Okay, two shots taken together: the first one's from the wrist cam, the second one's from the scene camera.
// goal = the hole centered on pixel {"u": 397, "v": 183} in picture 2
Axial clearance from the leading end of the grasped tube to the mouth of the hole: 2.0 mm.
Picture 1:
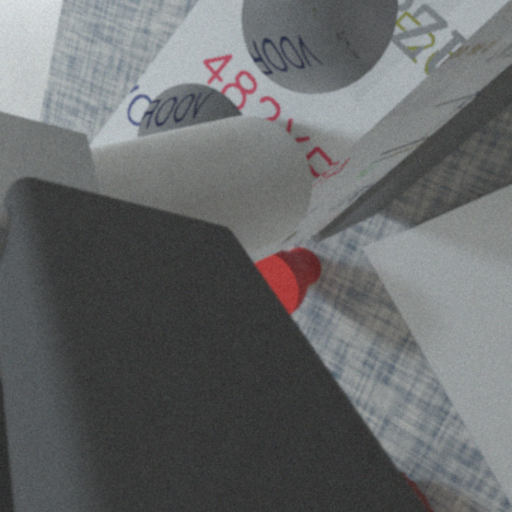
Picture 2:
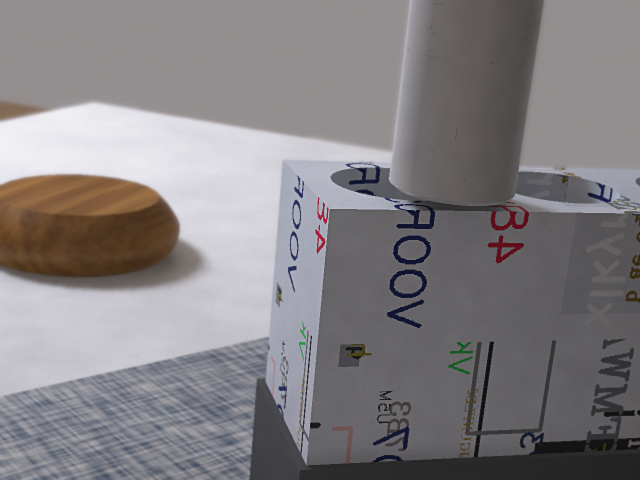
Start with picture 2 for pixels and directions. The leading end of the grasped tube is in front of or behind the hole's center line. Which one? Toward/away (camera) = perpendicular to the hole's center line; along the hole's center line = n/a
In front

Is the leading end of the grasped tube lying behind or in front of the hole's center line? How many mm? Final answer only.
10.3 mm in front

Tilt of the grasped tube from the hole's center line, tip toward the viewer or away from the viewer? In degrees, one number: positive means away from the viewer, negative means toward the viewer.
-0.1
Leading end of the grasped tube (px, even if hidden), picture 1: (250, 180)
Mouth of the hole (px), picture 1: (191, 151)
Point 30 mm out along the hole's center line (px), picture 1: (101, 175)
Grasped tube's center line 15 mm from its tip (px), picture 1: (209, 193)
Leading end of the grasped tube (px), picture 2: (451, 190)
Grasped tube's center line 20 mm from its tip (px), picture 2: (463, 95)
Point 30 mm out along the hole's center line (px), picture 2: (412, 44)
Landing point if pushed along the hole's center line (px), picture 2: (449, 200)
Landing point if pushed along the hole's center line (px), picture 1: (255, 178)

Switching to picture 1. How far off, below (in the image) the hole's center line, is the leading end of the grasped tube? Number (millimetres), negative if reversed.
9.1
